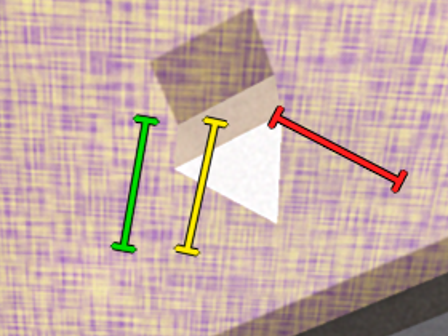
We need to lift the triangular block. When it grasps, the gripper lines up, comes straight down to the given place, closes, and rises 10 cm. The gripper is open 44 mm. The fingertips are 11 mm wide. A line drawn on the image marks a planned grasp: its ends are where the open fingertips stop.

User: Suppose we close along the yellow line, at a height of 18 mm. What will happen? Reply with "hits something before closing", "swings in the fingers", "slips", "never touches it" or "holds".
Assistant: hits something before closing
